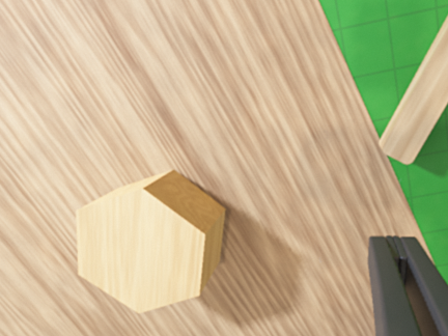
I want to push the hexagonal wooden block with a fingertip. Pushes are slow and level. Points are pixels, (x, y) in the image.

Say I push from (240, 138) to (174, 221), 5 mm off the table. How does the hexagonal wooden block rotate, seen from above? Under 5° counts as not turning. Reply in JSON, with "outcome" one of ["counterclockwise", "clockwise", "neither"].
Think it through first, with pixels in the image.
In the image, it goes mostly down.
The center of mass is at (156, 239). Projected to the push's height, it's at (167, 229).
The push's line passes through the center of mass.
Pushing down, through the center of mass, slides it with almost no turn.
Answer: {"outcome": "neither"}
